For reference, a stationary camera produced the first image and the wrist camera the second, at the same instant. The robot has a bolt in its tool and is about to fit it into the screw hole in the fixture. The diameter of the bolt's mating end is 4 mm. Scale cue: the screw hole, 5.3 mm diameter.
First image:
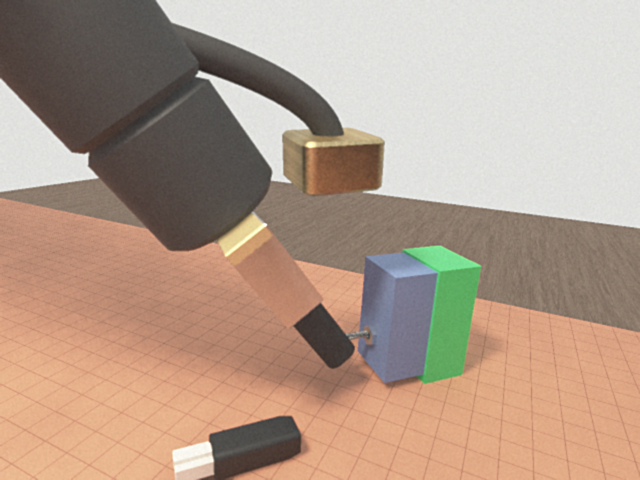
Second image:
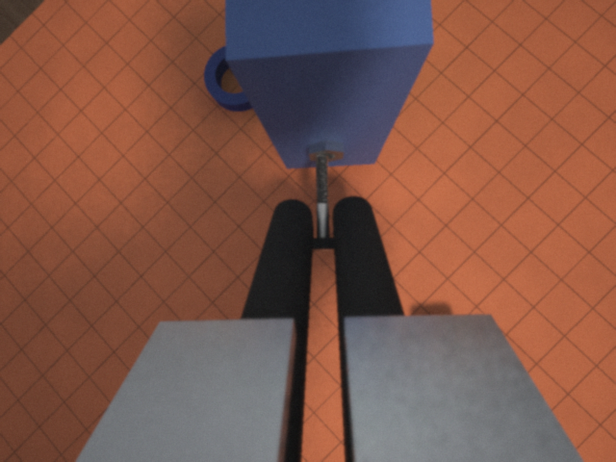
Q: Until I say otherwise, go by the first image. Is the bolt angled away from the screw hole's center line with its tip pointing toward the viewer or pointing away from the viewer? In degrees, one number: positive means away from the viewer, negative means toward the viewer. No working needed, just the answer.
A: -1
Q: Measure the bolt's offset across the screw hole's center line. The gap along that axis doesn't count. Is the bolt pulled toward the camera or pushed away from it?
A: pushed
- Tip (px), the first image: (366, 333)
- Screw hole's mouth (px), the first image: (367, 335)
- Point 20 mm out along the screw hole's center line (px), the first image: (336, 341)
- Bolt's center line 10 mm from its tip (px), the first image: (350, 336)
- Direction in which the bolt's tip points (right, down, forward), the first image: [0.93, -0.07, 0.35]
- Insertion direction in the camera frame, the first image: [0.93, -0.07, 0.37]
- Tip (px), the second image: (321, 157)
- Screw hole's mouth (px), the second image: (326, 156)
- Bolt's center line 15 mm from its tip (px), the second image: (322, 205)
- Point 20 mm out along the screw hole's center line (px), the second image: (328, 220)
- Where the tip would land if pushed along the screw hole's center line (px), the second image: (321, 156)
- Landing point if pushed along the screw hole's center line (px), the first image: (366, 333)
